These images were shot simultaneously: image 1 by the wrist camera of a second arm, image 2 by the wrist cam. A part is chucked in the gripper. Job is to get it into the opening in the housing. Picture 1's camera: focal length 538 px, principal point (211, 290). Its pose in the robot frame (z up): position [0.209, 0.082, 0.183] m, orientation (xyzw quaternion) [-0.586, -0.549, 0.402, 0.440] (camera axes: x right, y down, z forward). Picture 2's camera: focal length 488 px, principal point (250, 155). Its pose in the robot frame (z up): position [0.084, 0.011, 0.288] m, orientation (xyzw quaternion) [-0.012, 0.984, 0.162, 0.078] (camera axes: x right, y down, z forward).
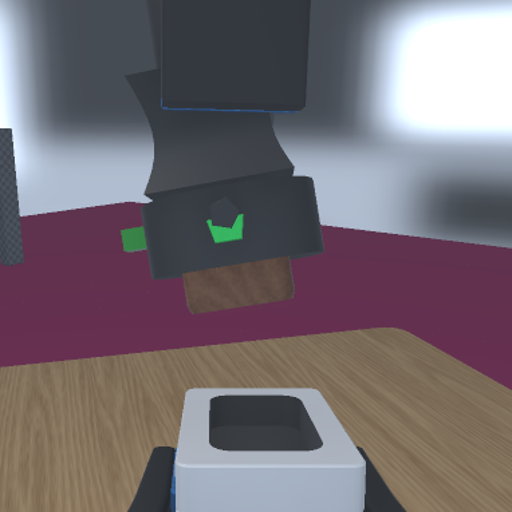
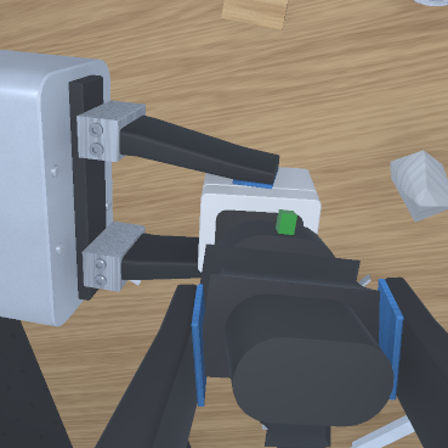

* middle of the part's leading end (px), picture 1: (244, 302)
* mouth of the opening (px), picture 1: (260, 419)
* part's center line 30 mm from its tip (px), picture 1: (222, 163)
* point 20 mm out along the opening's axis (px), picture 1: (261, 328)
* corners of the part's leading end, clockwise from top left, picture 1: (189, 314), (208, 306), (288, 293), (293, 298)
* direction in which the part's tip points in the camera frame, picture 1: [0.16, 0.99, 0.01]
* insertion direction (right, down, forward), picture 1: [0.00, 0.99, 0.12]
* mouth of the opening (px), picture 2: (258, 237)
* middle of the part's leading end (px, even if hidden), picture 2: (264, 265)
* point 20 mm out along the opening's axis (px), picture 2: (260, 265)
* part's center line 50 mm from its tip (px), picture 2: (300, 349)
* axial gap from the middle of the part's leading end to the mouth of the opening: 25.2 mm
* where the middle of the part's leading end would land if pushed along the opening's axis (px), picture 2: (261, 230)
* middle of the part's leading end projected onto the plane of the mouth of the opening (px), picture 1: (244, 417)
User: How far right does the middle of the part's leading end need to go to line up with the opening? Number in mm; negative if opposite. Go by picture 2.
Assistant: -1.5
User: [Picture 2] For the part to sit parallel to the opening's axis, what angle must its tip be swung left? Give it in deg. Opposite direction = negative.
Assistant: -7.5
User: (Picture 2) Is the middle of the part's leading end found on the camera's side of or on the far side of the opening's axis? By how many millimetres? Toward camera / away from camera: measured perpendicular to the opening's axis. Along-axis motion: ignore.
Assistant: camera's side, 3.2 mm
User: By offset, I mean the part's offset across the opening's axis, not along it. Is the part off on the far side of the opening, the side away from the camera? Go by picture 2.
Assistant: No
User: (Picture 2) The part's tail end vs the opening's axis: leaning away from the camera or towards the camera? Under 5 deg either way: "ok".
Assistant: towards
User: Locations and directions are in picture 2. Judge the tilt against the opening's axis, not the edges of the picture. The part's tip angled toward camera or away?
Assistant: away
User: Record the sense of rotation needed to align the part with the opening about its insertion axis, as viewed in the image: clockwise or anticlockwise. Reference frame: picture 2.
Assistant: anticlockwise
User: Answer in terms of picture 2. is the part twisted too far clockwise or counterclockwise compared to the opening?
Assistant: clockwise
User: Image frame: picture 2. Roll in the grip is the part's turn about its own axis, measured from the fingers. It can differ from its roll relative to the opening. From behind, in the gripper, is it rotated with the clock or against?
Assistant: with
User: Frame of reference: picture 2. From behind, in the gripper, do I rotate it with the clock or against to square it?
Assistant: against
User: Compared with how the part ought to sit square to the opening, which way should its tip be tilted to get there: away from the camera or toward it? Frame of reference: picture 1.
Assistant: Away from the camera
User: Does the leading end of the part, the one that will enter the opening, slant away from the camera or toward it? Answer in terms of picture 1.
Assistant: toward
